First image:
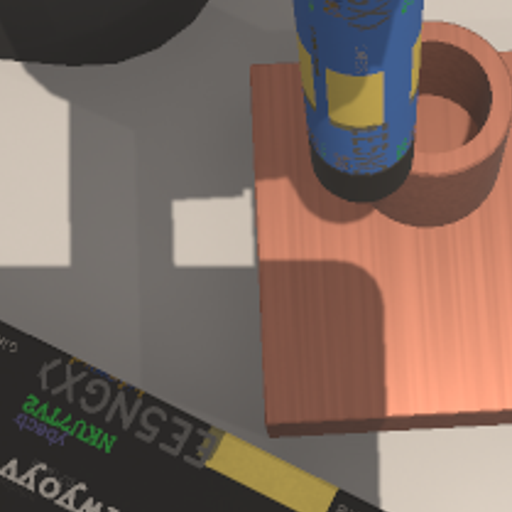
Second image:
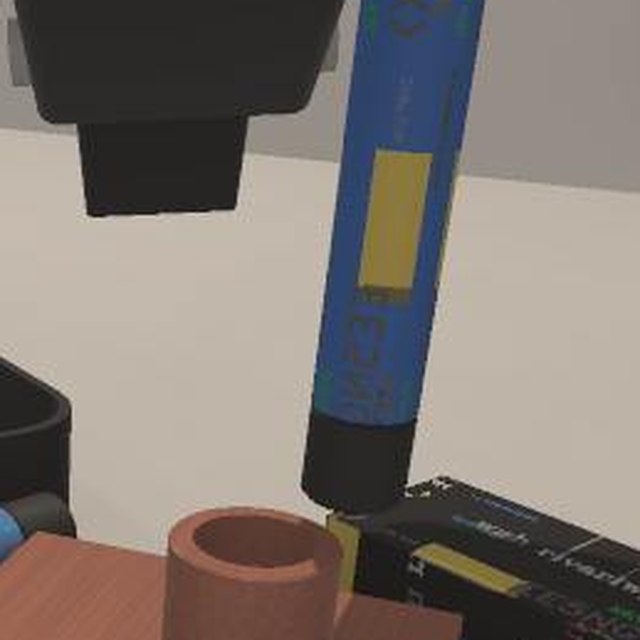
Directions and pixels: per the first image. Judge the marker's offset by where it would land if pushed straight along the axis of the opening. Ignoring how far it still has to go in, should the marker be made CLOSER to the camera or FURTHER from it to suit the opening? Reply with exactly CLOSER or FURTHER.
FURTHER
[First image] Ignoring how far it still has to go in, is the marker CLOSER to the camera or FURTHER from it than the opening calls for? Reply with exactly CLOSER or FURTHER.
CLOSER
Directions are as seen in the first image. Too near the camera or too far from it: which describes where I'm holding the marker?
Too near the camera.
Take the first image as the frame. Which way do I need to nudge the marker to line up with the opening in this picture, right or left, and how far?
Right, 9.7 mm
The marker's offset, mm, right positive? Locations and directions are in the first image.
-9.7 mm
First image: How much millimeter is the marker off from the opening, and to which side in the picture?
9.7 mm to the left
